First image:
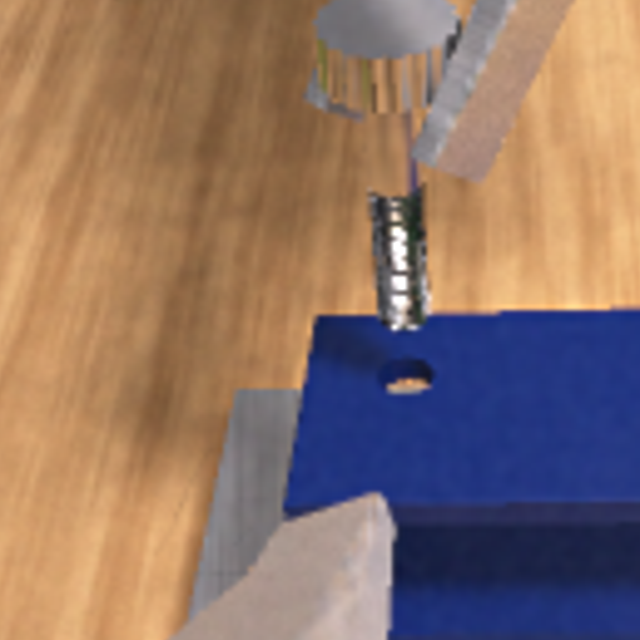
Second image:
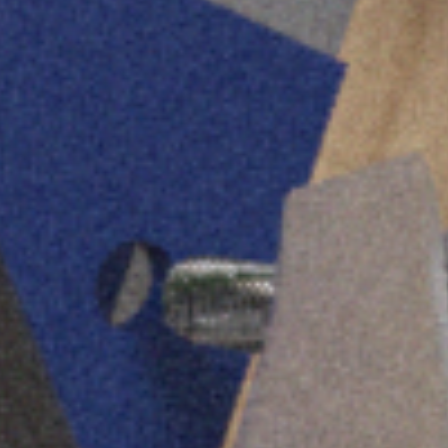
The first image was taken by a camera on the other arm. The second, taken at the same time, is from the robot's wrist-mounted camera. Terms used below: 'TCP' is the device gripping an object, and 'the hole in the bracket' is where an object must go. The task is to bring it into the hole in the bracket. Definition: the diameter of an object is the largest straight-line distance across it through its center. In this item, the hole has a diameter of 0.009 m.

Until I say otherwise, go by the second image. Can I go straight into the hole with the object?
Not yet. Tilt the object's rear end 2° down in the image, pivoting on its tip. Shift the object 1 mm away from the camera. Then push it straight in.
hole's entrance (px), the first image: (405, 375)
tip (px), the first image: (403, 316)
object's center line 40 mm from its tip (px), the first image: (389, 84)
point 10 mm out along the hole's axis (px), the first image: (400, 325)
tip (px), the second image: (196, 296)
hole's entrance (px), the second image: (135, 285)
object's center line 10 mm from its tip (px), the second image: (253, 307)
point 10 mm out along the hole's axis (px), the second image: (189, 300)
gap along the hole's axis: 12 mm
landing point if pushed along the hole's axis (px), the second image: (130, 280)
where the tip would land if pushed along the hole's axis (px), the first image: (409, 377)
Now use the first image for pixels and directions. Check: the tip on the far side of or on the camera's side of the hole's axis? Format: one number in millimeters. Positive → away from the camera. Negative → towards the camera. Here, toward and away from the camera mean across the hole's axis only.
0
